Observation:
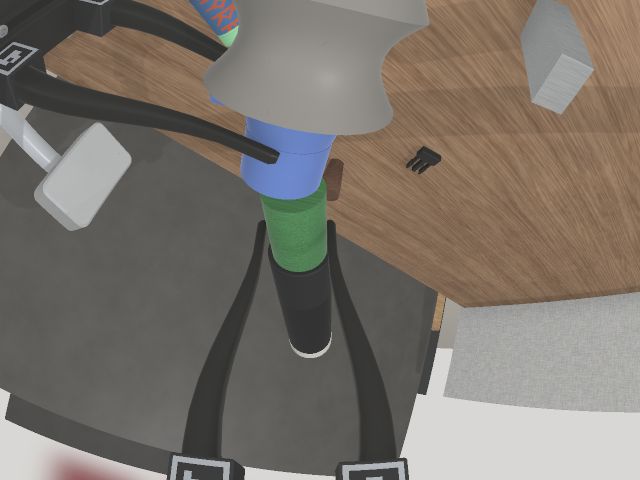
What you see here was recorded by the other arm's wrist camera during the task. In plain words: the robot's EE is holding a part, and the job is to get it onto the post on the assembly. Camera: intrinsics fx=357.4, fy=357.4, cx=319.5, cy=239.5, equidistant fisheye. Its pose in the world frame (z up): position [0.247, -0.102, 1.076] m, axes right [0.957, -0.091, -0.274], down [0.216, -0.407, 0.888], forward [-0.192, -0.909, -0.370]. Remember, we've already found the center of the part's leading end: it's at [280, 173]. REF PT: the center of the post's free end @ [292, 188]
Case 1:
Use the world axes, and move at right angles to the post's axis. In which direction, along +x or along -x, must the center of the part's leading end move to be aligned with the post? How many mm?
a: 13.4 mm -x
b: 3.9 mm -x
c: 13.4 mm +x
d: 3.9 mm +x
d
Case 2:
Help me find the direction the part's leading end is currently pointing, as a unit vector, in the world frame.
[-0.22, -0.89, 0.41]
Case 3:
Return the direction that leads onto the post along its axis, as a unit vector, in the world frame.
[0.00, -0.97, 0.24]
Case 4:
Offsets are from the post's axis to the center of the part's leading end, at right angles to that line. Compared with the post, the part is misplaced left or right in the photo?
Left
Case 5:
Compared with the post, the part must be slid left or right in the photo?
Right
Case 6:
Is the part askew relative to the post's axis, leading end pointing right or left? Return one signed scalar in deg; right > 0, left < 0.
-16
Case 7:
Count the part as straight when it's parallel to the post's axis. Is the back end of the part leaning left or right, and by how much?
Right, 16°
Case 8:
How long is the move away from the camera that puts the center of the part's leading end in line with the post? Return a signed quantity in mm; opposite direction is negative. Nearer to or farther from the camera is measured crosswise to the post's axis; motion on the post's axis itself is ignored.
-1.3
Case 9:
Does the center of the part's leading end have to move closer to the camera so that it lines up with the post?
Yes
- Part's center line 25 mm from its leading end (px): [294, 110]
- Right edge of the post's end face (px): [325, 184]
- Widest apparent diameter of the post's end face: 67 px
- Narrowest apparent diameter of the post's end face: 46 px
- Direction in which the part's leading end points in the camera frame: [-0.24, 0.67, 0.70]
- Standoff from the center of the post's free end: 6.7 mm
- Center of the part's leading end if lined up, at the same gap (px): [291, 174]
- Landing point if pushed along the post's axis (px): [282, 187]
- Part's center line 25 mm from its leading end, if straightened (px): [272, 113]
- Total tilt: 16°
